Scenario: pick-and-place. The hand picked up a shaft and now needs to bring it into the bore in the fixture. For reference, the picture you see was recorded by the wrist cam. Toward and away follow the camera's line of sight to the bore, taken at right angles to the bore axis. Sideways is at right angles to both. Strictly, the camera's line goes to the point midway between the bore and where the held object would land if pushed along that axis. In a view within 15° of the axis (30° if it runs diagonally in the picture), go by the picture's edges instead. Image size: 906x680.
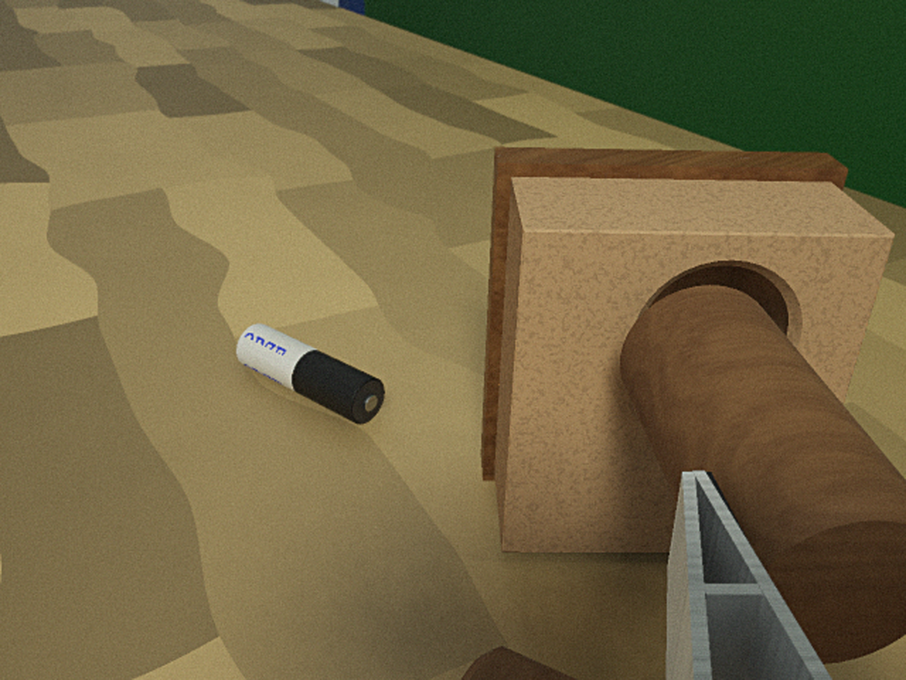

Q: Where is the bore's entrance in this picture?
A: [716, 338]
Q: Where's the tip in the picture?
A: [693, 349]
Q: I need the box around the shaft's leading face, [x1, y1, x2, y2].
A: [627, 290, 758, 404]
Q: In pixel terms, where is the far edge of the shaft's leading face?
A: [718, 395]
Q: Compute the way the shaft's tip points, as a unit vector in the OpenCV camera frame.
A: [-0.07, -0.50, 0.86]
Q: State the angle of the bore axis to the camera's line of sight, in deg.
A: 34°
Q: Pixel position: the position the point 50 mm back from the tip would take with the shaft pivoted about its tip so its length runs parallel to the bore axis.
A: [788, 533]
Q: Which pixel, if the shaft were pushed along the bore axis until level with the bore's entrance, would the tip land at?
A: [682, 329]
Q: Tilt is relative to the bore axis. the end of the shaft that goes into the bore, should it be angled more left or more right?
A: right
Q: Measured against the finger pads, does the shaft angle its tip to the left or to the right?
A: left
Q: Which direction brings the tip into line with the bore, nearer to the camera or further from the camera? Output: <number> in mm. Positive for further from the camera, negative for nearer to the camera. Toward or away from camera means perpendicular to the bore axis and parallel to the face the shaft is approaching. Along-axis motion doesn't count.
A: 6
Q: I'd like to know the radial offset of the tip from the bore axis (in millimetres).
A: 7 mm
